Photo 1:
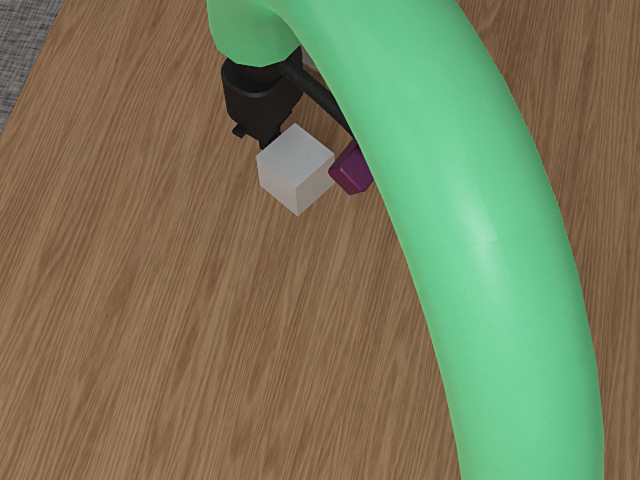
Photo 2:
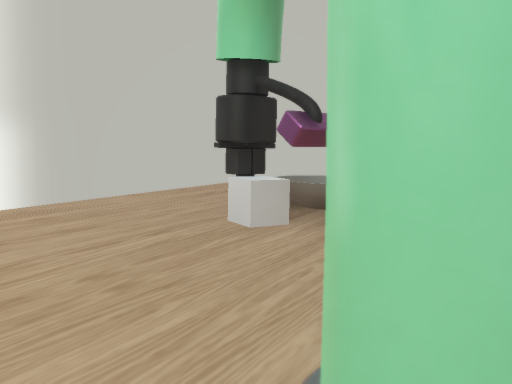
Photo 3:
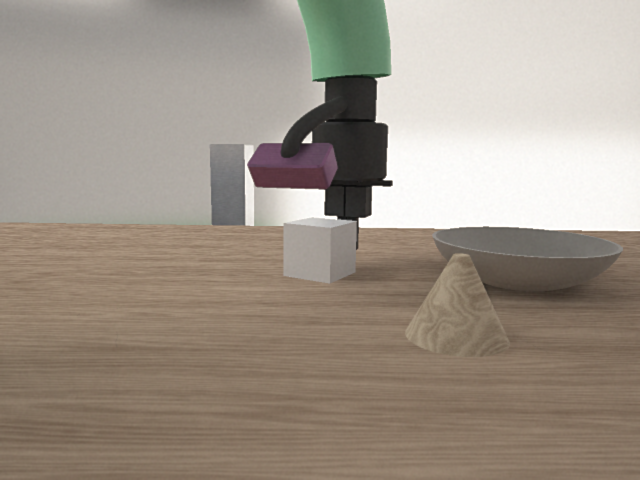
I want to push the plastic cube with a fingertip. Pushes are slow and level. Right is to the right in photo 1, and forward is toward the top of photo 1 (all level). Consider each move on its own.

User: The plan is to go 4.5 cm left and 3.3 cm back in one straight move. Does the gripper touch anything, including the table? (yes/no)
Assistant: no

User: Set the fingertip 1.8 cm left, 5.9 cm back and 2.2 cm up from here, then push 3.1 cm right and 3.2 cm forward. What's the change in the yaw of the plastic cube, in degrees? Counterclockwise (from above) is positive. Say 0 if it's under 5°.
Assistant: -29

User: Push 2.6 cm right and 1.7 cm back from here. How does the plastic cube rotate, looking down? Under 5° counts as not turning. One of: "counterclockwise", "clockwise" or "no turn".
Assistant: clockwise
